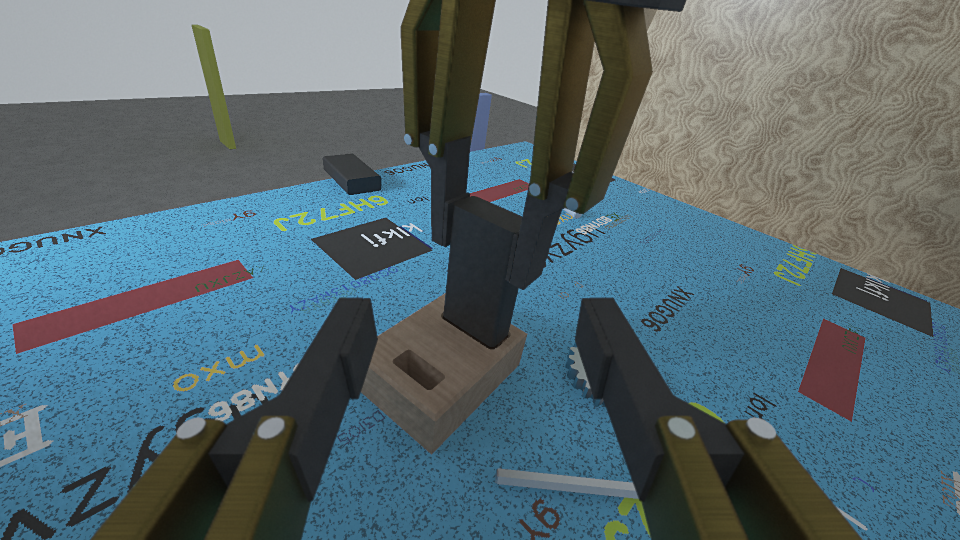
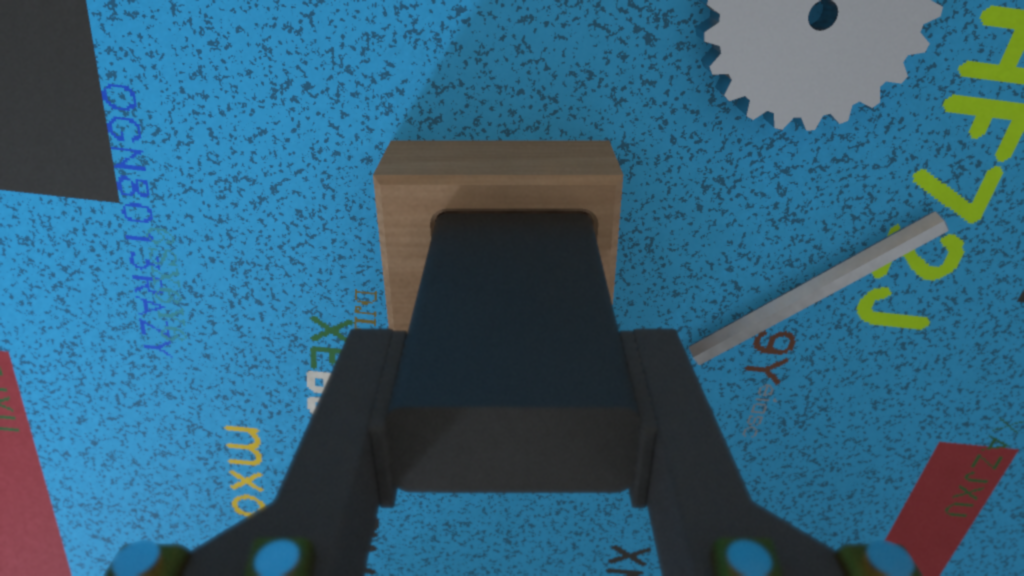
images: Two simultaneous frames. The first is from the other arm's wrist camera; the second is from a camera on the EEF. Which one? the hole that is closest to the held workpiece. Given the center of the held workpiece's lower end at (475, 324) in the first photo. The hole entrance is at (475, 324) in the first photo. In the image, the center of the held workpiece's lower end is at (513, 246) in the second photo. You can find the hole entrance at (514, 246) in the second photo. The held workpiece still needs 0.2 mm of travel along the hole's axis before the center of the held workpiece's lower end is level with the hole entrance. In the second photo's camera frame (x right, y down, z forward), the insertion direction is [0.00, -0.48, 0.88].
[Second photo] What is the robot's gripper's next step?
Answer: It's lined up and straight, so guide it straight in.

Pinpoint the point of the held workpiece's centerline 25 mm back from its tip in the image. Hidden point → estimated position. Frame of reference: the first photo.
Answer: (481, 288)

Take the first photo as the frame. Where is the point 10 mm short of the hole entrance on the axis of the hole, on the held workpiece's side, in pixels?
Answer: (477, 310)

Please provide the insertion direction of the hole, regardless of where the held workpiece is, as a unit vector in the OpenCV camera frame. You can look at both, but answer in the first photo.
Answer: [-0.12, 0.82, 0.57]

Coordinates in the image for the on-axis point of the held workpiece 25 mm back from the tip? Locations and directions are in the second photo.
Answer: (513, 301)

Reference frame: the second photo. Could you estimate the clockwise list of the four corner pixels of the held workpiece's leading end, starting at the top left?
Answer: (434, 213), (593, 213), (589, 277), (438, 277)

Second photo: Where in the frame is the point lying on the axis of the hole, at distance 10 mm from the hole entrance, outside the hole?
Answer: (514, 266)

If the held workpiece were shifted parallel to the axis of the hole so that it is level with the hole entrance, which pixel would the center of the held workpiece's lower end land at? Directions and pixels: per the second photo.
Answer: (513, 245)

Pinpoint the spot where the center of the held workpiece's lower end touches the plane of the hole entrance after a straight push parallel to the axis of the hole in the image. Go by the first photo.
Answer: (475, 324)

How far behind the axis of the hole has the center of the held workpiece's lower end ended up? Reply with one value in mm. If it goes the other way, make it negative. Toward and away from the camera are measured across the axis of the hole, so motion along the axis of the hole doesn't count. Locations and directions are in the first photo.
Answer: 0.2
